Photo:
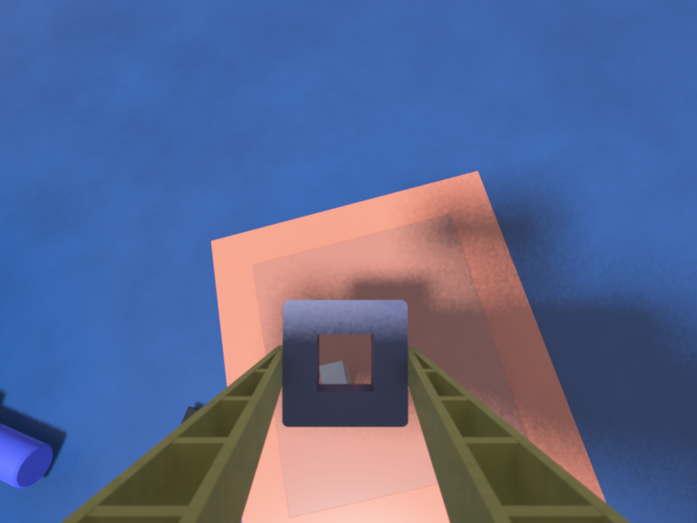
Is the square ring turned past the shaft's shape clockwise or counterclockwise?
clockwise
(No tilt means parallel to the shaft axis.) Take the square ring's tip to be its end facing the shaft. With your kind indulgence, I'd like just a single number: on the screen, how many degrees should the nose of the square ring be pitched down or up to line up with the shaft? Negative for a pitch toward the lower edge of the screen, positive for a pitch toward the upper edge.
-17.7°
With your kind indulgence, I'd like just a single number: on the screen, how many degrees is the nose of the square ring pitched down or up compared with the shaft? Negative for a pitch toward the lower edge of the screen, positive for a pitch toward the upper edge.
+17.7°
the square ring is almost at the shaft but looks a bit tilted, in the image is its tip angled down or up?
its tip is angled up.
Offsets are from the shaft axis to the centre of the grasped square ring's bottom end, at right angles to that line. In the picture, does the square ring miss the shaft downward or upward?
It misses downward in the picture.
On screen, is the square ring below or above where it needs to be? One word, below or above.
below
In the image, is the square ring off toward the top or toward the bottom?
Bottom
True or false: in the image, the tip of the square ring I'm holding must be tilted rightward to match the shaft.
True
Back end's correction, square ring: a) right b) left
b
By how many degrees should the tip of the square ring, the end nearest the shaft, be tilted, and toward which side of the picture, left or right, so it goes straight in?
7.9° to the right
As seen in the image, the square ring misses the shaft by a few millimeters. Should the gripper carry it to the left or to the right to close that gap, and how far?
To the left, 11.0 mm
